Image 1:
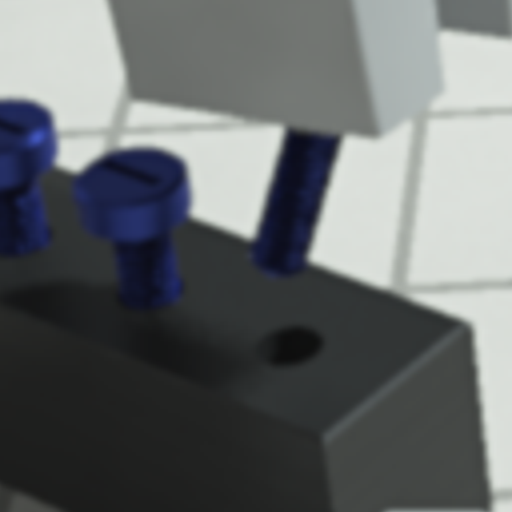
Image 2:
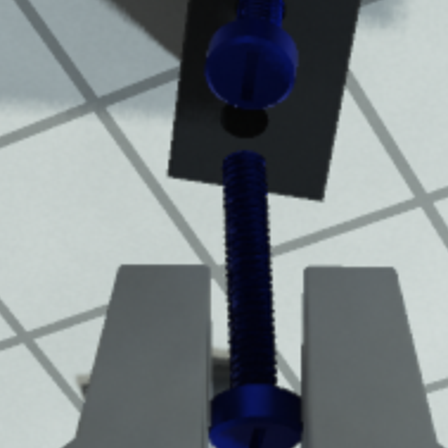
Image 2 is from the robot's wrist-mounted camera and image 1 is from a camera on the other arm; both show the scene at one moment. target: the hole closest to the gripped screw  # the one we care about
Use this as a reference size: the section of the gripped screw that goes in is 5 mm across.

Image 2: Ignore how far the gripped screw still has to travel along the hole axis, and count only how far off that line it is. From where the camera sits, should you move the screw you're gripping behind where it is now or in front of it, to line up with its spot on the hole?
Behind

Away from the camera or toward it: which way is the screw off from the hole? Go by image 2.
toward

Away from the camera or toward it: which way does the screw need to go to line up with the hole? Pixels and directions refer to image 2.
away

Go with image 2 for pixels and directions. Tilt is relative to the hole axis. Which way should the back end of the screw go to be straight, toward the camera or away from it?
Toward the camera, by 17°.

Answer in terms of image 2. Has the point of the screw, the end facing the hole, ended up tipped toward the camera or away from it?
Toward the camera

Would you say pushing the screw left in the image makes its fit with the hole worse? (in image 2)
No

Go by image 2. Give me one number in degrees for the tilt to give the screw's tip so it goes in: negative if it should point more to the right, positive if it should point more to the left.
-10°

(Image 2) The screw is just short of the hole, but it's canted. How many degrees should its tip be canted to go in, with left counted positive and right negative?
-10°
